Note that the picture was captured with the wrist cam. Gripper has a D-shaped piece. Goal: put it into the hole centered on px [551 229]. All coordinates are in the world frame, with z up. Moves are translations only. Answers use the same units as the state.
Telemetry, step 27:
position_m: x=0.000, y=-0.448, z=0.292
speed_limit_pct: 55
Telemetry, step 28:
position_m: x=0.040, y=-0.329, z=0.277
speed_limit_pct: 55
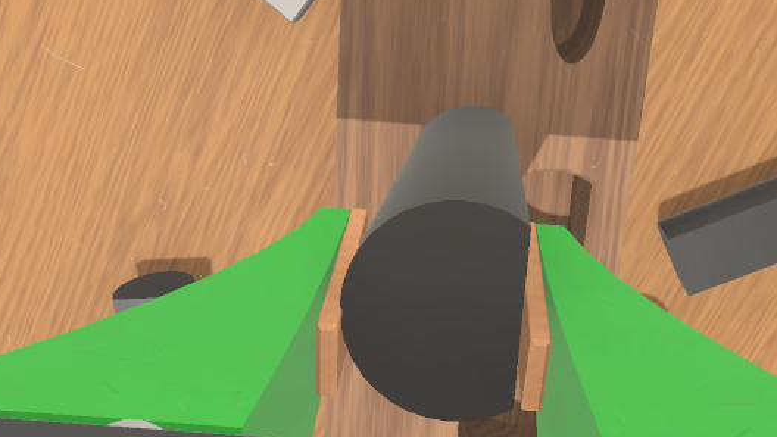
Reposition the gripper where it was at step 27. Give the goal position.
x=0.000, y=-0.448, z=0.292

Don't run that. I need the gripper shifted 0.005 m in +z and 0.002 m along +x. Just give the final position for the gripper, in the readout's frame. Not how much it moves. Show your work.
Now at x=0.040, y=-0.329, z=0.277
Move by x=0.002, y=0.000, z=0.005
x: 0.040 + 0.002 = 0.042
y: -0.329 + 0.000 = -0.329
z: 0.277 + 0.005 = 0.282
Answer: x=0.042, y=-0.329, z=0.282
